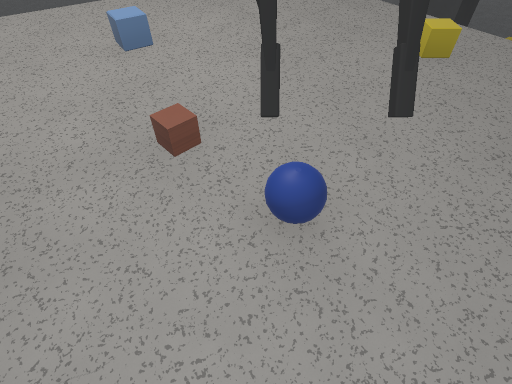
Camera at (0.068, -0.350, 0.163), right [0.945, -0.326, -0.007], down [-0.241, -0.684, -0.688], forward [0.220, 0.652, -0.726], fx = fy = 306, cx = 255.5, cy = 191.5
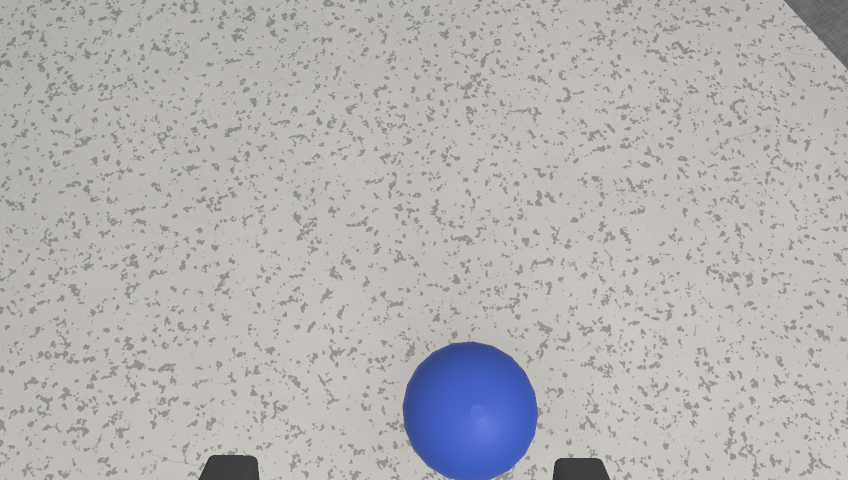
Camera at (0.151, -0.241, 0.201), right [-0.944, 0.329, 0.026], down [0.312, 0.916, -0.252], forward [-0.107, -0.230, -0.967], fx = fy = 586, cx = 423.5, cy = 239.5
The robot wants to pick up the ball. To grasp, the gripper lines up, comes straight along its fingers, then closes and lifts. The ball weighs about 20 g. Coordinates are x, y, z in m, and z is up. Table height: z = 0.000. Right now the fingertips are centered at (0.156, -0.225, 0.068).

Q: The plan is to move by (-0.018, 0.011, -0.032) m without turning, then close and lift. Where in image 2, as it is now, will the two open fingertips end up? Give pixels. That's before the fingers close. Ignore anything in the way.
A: (365, 475) and (600, 476)

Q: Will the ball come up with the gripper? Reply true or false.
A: false
